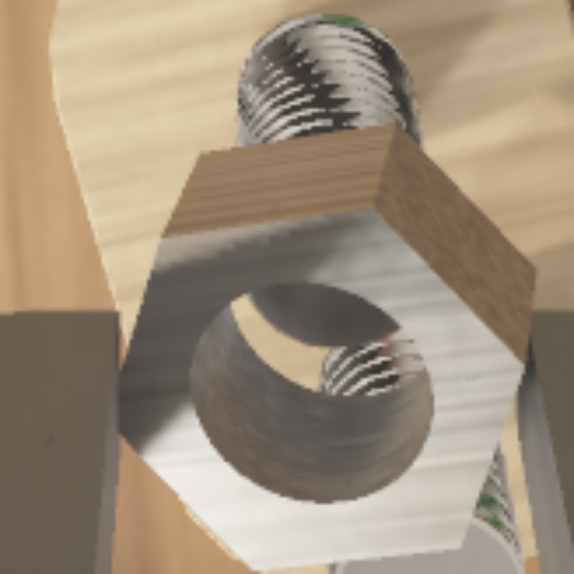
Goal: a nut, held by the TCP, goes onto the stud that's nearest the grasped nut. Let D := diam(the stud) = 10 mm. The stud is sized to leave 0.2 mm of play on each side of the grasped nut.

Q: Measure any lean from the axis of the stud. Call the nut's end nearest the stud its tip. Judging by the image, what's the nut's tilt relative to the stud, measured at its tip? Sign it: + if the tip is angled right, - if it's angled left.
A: 11°
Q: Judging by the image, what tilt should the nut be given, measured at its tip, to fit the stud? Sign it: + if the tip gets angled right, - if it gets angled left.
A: -11°
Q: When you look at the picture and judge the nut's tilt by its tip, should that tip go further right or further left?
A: The tip should go further left.
